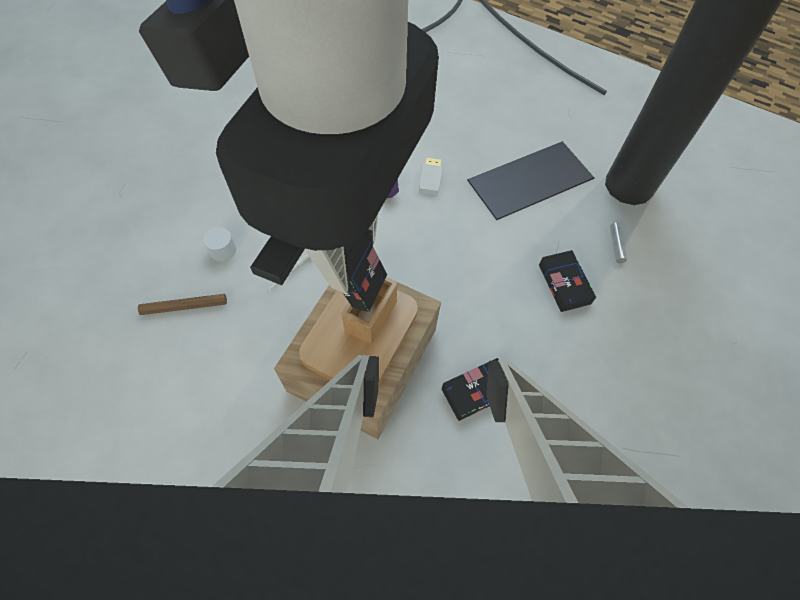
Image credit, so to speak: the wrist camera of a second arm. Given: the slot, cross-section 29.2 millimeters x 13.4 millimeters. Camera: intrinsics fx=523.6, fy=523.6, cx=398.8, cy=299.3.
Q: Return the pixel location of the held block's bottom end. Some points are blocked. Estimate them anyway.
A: [370, 291]

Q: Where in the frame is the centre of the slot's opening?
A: [369, 297]

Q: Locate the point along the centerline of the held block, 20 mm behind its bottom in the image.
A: [359, 273]

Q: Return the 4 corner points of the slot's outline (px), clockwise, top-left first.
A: [371, 276], [389, 284], [368, 320], [349, 311]

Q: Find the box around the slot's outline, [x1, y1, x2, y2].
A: [349, 276, 389, 320]

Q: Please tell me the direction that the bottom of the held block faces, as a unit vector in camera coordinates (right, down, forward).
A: [0.27, 0.52, 0.81]

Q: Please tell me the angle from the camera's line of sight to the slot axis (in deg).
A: 28.0

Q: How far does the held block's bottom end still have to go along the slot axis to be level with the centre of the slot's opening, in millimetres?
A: 11.4 mm

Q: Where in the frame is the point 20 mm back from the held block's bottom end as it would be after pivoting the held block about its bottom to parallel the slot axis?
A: [369, 275]

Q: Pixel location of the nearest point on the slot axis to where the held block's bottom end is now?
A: [369, 289]

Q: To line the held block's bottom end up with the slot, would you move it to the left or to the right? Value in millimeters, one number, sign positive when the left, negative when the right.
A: 0.7

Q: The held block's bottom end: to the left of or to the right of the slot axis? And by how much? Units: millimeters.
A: 0.7 mm right

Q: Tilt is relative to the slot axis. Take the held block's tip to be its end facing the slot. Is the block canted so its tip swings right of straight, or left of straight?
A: Right

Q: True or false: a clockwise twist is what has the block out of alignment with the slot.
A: False

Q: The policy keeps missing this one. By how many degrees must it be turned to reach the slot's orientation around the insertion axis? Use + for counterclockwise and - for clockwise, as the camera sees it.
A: -3.4°

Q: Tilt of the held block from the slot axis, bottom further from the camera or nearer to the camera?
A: nearer

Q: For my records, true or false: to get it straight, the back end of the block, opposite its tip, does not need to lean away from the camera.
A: True
